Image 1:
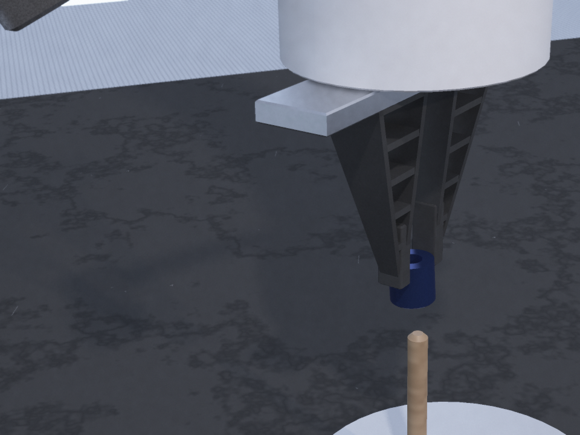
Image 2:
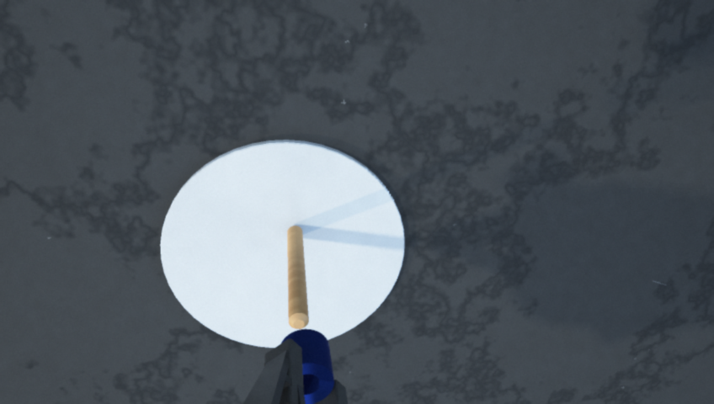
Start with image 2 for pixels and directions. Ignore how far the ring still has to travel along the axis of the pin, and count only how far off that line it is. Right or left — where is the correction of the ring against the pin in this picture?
Left
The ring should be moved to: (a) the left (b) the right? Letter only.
a
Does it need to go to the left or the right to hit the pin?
left
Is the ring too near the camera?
Yes
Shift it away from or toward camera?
Away
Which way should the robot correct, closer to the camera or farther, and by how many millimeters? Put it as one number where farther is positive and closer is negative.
+1.2 mm
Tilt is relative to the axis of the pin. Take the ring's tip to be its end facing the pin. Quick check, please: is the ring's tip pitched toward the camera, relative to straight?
No
